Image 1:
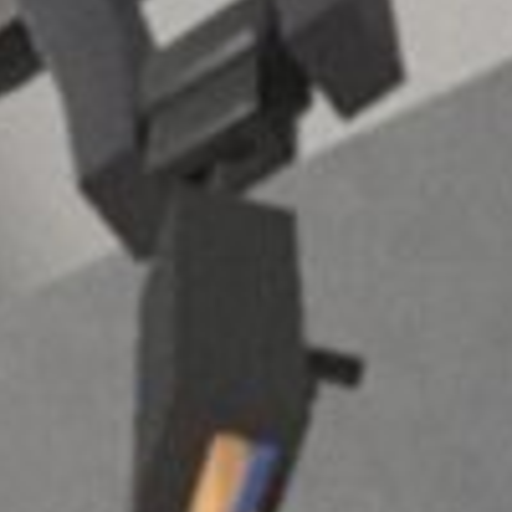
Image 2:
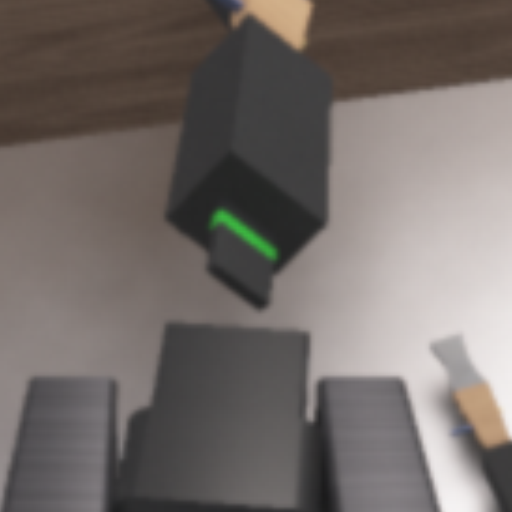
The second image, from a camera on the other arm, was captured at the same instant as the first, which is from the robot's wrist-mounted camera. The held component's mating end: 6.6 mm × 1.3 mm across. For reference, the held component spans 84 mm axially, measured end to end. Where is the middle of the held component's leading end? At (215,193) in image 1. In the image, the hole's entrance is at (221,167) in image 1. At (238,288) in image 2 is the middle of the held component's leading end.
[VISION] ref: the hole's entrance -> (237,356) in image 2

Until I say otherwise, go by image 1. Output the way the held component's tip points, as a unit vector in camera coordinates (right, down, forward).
[-0.01, -0.51, 0.86]
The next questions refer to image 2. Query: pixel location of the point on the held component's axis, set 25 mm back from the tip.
(253,150)
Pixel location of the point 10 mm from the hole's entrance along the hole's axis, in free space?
(245,286)
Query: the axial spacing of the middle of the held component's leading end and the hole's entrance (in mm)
8.0
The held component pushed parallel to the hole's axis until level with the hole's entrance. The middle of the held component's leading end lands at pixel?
(231,344)
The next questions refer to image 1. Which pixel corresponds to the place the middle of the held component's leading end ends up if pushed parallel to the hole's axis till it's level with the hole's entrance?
(217,153)
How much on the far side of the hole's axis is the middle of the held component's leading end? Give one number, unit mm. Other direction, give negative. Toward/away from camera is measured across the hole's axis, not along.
-1.3
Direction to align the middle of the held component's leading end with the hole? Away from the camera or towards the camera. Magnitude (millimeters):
1.3 mm away
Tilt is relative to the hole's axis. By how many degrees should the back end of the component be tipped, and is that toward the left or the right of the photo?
2°, toward the left.
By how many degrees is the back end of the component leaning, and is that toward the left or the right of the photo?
2°, toward the right.
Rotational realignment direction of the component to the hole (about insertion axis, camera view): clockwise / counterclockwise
clockwise
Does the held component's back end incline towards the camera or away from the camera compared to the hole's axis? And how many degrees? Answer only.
2° away
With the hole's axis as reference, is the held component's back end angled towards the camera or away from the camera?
Away
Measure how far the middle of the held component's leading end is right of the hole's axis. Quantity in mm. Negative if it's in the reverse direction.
-0.4
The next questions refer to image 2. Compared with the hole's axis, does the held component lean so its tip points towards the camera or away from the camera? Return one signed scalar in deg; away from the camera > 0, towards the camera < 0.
-3
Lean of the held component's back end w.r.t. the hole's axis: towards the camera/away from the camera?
Away
